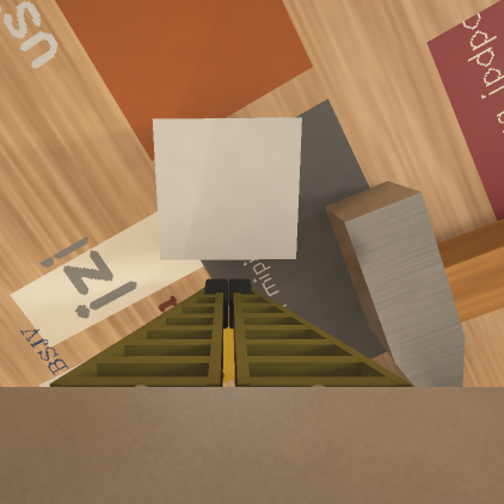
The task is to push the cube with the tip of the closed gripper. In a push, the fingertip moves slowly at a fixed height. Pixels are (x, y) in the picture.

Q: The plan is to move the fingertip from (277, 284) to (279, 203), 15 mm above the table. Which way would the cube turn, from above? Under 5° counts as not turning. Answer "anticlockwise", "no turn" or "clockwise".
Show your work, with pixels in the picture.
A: In the picture, it goes mostly up.
The center of mass is at (227, 182).
The push's line passes right of the center of mass.
Pushing up, right of the center of mass, turns it counterclockwise.
Answer: anticlockwise
